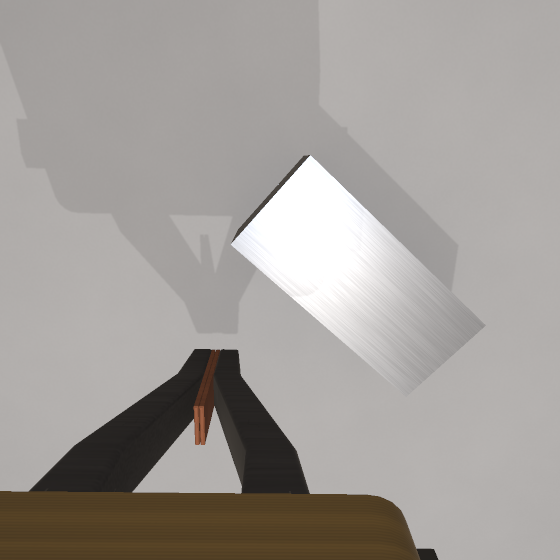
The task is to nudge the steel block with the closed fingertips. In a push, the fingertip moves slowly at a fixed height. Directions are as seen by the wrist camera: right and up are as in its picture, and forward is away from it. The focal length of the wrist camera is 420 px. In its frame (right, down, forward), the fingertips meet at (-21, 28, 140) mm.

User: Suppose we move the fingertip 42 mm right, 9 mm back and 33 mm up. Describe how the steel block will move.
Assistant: It slides, and turns clockwise by about 20° (seen from above).

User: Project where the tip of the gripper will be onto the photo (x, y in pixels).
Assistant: (348, 263)

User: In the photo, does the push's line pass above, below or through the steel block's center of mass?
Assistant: Above it
